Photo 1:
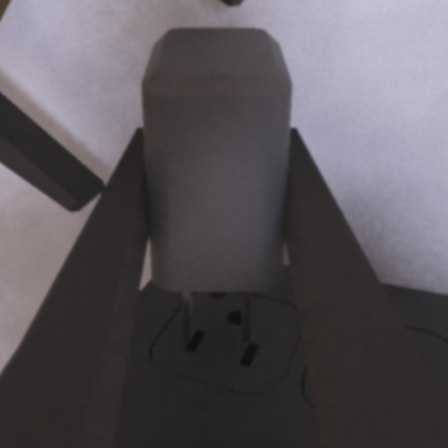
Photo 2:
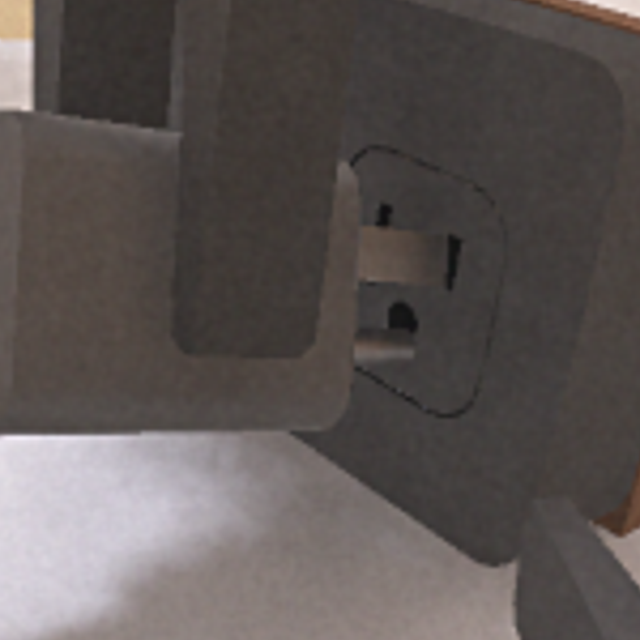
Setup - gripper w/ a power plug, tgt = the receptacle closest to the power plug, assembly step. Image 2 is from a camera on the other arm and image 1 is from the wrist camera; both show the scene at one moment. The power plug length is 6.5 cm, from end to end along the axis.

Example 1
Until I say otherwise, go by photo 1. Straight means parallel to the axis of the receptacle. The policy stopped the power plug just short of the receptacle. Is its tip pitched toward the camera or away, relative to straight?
Its tip is pitched away from the camera.

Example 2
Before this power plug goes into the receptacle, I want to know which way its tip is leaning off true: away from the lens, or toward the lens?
Away from the lens

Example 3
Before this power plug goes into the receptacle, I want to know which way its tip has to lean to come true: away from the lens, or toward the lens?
Toward the lens

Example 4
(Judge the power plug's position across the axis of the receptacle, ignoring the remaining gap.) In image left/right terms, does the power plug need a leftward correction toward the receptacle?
No

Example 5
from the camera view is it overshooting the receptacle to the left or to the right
to the left

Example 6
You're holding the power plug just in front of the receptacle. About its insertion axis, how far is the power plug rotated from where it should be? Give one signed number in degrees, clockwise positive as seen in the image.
-21°

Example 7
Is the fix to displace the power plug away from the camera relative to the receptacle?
No

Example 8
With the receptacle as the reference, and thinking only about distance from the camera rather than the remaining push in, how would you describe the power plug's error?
Further from the camera than the target

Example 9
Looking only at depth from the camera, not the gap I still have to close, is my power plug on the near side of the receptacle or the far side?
It's on the far side.
